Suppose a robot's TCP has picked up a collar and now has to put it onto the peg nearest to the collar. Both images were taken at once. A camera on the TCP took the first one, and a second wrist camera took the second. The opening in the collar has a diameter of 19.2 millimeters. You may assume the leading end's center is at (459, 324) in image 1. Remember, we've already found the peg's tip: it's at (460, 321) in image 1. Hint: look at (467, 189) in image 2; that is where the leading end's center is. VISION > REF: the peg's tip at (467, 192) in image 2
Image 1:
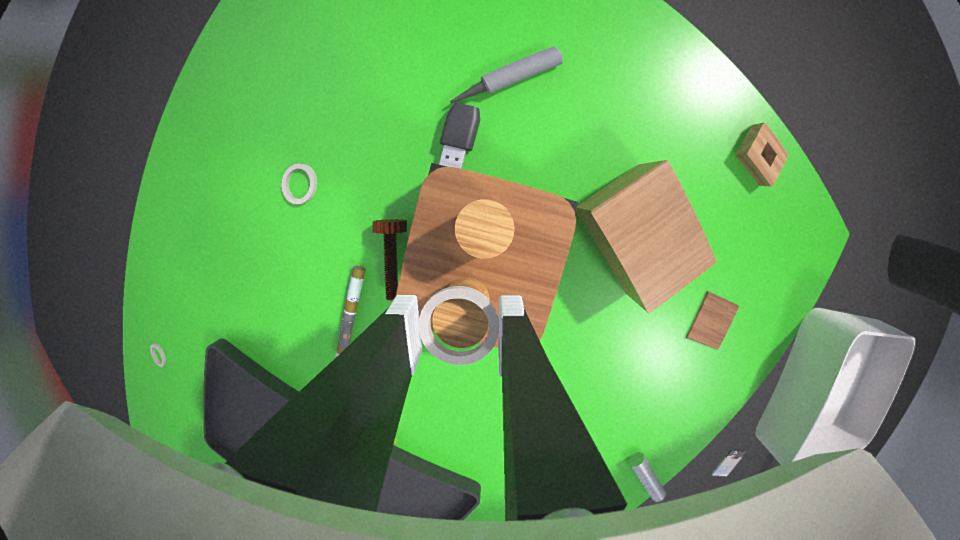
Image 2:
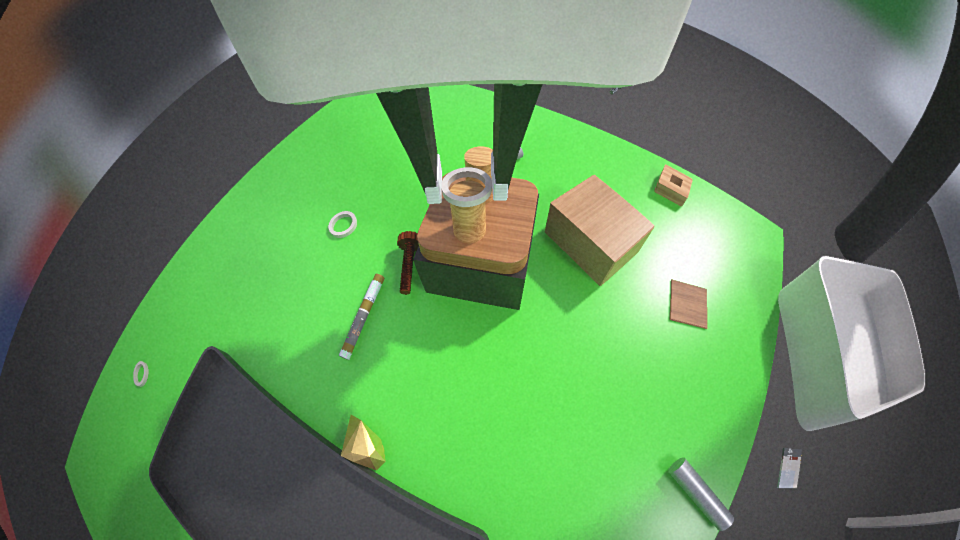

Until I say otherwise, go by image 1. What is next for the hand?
It's lined up and straight, so slide it straight on.
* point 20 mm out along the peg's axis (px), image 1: (453, 344)
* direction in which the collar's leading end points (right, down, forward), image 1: [0.02, -0.16, 0.99]
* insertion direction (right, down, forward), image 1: [0.02, -0.16, 0.99]
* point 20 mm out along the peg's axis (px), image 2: (465, 162)
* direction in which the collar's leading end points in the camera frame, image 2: [0.01, 0.54, 0.84]
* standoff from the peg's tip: 2.1 mm
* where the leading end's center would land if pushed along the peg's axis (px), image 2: (467, 192)
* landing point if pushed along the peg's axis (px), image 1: (460, 322)
